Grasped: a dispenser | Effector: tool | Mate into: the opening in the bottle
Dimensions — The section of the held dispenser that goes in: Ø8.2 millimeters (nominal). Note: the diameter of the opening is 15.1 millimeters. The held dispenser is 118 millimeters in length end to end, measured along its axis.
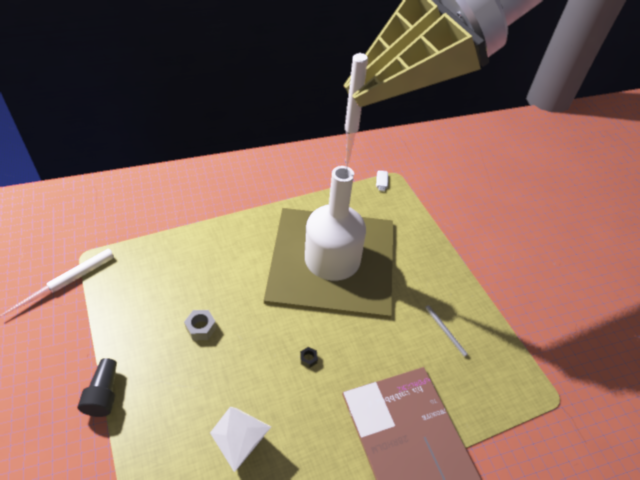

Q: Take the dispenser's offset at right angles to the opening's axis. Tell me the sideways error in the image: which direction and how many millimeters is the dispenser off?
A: Right, 3 mm
